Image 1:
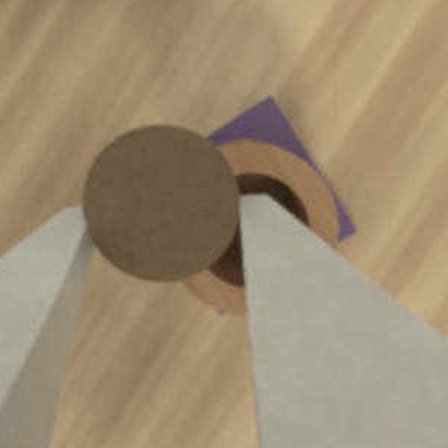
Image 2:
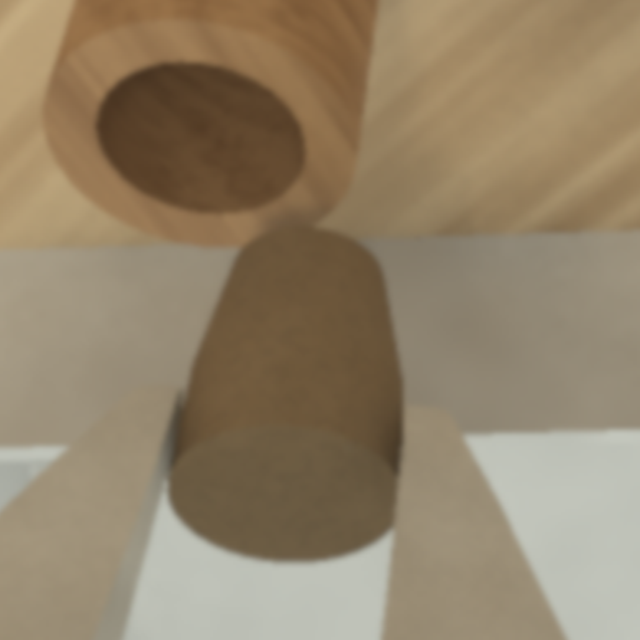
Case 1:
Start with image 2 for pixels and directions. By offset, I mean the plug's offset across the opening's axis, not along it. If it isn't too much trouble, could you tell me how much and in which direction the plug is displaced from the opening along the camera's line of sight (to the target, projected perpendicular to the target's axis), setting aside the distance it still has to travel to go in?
7 mm away from the camera
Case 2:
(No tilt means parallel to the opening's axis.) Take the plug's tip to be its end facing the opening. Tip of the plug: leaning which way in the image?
Left
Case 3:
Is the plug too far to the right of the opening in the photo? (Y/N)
Y
